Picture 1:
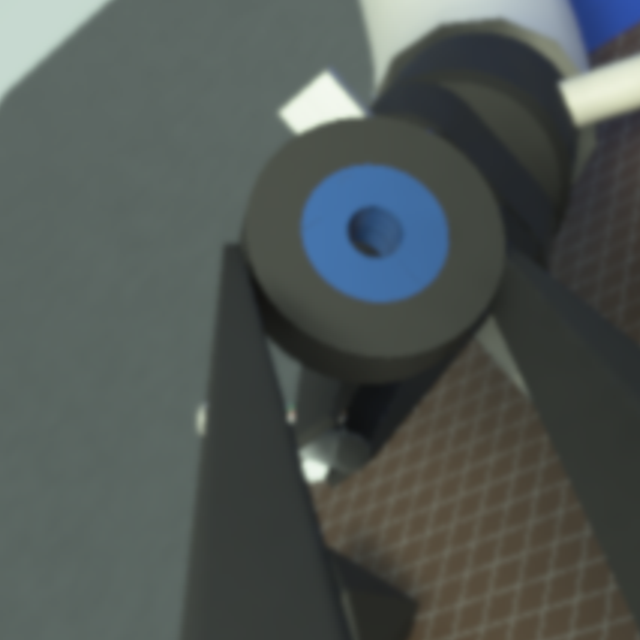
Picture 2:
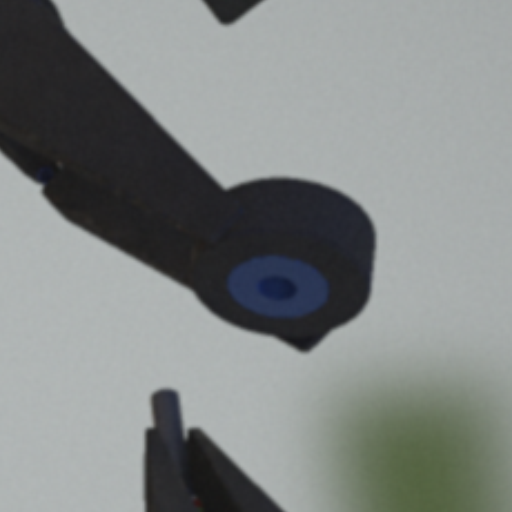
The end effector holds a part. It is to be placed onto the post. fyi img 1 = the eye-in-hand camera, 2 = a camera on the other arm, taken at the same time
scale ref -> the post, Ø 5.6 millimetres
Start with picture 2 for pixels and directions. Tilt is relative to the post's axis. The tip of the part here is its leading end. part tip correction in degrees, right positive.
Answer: 17
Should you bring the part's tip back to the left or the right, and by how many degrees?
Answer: The right, 17°
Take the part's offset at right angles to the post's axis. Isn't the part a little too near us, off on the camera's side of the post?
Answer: Yes
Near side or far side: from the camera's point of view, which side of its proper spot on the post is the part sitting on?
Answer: Near side
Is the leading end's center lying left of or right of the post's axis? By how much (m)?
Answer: Right, 0.0238 m
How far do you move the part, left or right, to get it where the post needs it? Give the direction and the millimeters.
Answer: 23.8 mm left
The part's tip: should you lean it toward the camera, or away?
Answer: toward
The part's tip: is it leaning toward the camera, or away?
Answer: away
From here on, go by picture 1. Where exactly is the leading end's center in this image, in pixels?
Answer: (358, 266)
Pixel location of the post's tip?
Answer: (351, 453)
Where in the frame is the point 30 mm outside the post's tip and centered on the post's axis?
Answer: (409, 468)
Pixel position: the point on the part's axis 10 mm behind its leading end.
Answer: (371, 238)
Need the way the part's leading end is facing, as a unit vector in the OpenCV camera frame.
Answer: [-0.02, 0.41, 0.91]
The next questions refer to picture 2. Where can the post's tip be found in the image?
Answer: (164, 395)
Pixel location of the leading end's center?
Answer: (277, 288)
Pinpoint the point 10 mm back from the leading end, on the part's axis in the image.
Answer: (283, 246)
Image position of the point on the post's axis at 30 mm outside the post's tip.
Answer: (149, 282)
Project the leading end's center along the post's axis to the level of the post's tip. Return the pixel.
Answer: (289, 340)
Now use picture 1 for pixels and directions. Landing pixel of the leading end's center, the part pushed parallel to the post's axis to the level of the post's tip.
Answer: (336, 272)
